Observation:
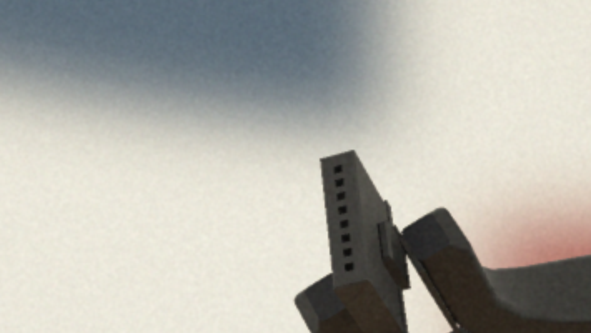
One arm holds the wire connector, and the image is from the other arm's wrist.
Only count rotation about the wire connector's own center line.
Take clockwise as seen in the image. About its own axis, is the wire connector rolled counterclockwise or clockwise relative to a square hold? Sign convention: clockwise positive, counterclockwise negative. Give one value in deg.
21
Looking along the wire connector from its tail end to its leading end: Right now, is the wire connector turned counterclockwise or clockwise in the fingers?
Counterclockwise
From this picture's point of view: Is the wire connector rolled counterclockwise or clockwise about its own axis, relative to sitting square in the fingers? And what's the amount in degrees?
Clockwise, 21°
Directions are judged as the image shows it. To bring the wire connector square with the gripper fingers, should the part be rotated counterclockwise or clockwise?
Counterclockwise
